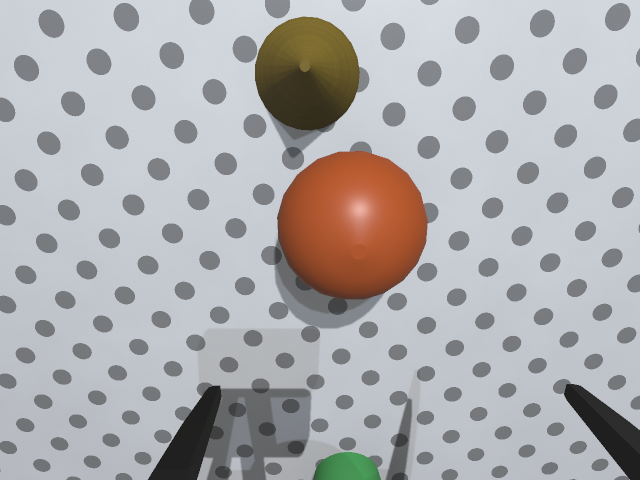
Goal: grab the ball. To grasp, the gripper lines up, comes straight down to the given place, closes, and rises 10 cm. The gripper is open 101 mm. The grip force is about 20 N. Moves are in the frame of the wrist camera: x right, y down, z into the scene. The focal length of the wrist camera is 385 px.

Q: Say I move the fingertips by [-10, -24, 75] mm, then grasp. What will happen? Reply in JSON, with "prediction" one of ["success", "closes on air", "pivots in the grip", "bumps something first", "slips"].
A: {"prediction": "slips"}
